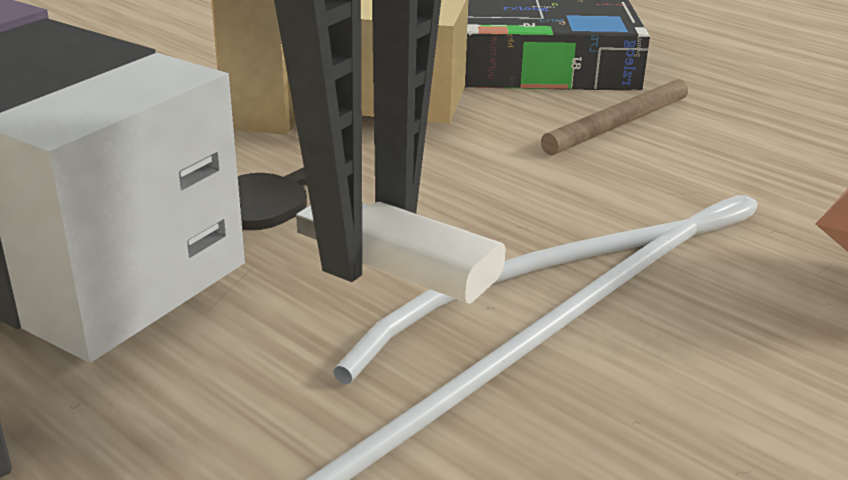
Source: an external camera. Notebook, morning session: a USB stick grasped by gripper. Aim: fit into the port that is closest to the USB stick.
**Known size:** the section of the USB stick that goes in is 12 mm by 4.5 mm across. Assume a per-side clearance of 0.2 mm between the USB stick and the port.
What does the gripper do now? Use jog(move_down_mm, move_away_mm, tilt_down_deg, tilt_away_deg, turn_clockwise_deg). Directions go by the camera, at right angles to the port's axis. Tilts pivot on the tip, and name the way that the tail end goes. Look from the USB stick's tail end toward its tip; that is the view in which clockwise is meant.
jog(-0.1, 0.1, 0, 0, 0)
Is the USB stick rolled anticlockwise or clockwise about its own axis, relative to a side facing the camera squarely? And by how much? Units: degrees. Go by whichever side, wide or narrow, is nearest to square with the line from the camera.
36 deg anticlockwise
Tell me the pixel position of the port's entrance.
(199, 170)
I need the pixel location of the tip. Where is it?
(313, 211)
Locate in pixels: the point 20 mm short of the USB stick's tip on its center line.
(392, 239)
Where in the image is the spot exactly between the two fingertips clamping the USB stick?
(369, 253)
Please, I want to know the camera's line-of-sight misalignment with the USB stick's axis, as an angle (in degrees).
56
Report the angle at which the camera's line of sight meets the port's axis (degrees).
49
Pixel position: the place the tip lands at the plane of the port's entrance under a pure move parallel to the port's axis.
(199, 171)
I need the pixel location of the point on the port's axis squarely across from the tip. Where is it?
(314, 211)
